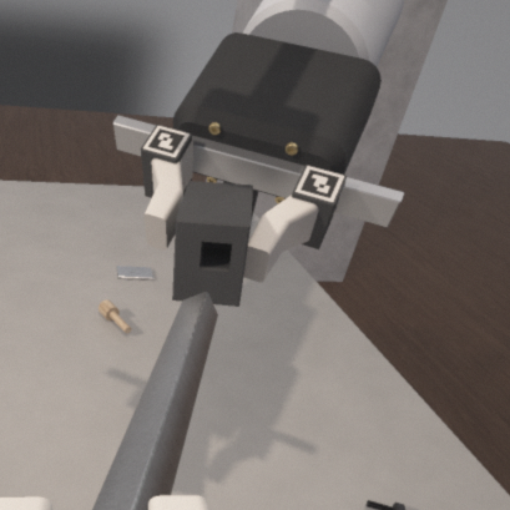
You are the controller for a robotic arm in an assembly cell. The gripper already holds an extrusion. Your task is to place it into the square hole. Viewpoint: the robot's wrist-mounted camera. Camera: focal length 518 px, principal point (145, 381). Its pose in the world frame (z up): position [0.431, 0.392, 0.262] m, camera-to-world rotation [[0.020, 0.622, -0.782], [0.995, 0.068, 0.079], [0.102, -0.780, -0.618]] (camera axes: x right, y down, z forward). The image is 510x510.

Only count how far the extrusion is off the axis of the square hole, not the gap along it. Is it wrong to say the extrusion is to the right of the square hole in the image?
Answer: Yes
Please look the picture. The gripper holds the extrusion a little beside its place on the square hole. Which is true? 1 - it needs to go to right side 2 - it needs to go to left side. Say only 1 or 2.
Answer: 1
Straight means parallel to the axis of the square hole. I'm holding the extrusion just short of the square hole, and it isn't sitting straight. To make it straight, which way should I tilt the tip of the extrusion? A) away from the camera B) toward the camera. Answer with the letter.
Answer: B
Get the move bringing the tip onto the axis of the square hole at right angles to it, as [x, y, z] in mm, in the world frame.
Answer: [0.7, 2.0, 8.2]
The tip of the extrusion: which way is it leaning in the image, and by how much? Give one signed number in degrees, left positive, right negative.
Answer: -3.4°
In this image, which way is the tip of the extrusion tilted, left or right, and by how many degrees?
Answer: Right, 3.4 degrees
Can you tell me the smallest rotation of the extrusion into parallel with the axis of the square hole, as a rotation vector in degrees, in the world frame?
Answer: [2, 7, 3]
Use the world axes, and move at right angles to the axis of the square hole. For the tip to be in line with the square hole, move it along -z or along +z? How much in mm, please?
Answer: 8 mm +z
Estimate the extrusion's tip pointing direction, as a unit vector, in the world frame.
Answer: [-0.96, 0.25, -0.10]
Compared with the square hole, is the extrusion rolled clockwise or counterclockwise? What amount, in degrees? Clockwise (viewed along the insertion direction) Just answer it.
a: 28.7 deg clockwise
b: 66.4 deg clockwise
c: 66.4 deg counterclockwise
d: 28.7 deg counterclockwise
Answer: d
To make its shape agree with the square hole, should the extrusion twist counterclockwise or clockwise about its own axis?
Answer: Clockwise
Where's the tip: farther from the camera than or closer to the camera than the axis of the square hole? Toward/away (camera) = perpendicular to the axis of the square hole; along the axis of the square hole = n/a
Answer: Farther
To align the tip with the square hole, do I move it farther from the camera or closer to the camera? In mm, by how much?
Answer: 8 mm closer
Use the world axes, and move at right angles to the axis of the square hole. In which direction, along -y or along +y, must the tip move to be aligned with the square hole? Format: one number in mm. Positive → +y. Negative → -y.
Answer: 2
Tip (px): (200, 308)
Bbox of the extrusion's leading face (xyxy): [181, 290, 218, 325]
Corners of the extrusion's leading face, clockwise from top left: (181, 300), (207, 290), (218, 316), (192, 325)
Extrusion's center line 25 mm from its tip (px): (189, 339)
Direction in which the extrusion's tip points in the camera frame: [0.22, -0.50, 0.83]
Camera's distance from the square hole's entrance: 20.2 cm
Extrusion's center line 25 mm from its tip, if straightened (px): (192, 349)
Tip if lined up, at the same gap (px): (210, 289)
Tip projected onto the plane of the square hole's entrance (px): (206, 275)
